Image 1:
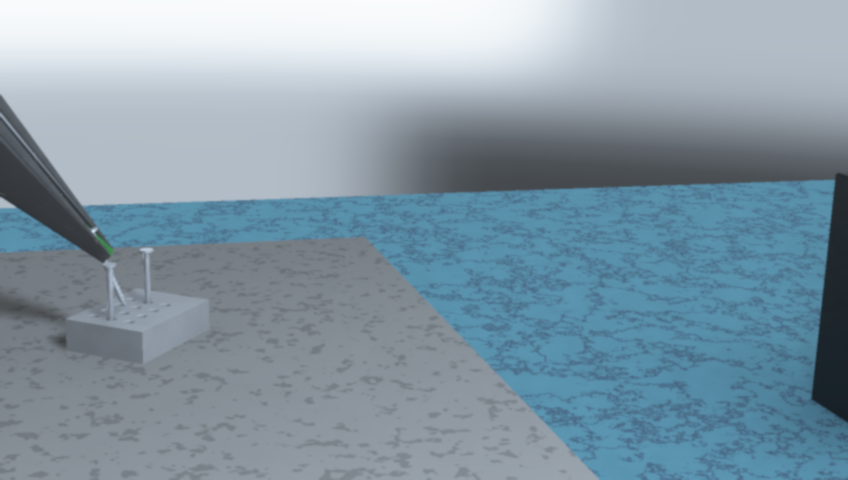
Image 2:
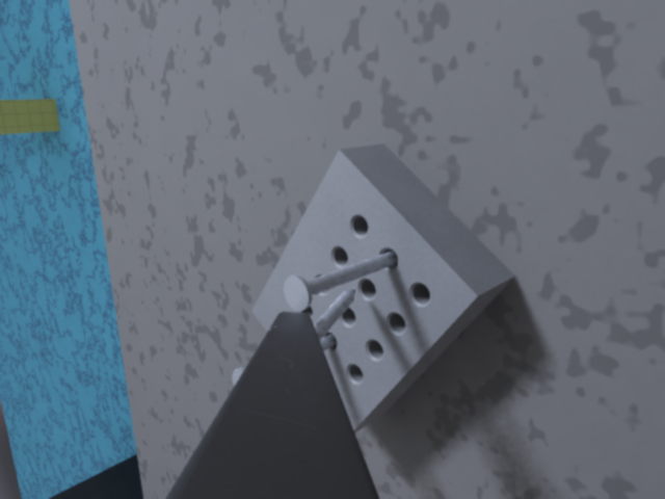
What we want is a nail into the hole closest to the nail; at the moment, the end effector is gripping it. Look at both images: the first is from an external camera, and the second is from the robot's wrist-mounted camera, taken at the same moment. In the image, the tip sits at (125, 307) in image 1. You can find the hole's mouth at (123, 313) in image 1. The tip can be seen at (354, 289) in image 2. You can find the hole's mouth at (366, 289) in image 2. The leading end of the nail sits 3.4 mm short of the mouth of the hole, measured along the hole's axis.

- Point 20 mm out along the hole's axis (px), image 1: (122, 275)
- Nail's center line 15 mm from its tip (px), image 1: (113, 280)
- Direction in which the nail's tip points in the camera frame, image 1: [0.34, 0.90, 0.27]
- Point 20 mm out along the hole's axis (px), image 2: (305, 314)
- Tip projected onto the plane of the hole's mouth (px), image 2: (364, 285)
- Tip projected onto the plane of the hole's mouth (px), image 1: (125, 313)
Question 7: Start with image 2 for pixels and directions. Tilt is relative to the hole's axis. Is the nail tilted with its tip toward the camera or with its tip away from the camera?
It's tilted 18° with its tip away from the camera.
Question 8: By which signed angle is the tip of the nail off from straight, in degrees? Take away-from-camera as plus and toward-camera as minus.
+18°
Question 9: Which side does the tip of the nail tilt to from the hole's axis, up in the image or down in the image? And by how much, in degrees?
13° up
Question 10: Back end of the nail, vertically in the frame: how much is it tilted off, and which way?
13°, down
